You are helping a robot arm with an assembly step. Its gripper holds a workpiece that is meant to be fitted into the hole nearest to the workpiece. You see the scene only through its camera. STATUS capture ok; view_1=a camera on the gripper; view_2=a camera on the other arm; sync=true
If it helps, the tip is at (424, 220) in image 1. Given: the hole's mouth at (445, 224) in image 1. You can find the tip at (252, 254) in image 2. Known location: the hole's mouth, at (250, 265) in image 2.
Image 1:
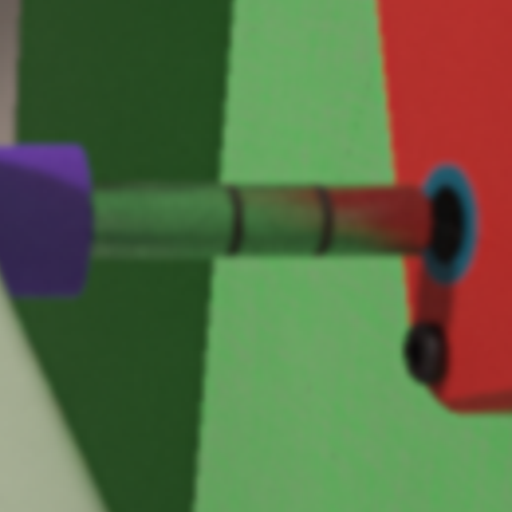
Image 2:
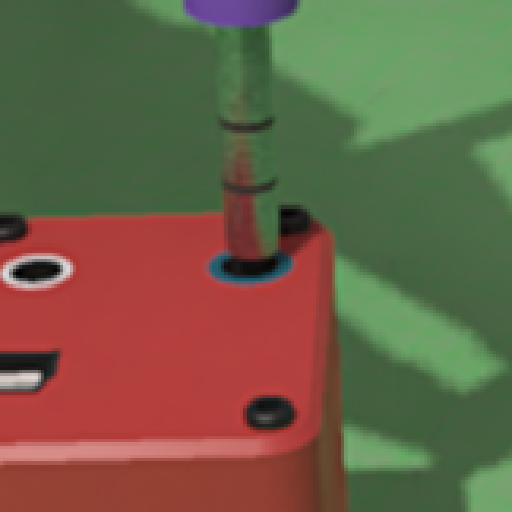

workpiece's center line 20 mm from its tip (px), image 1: (191, 220)
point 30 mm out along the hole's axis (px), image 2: (231, 18)
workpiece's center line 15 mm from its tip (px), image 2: (247, 133)
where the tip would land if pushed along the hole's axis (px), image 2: (253, 267)
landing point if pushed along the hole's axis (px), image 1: (442, 220)
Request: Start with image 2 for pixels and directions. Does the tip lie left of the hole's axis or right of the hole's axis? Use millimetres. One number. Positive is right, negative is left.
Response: 0.4
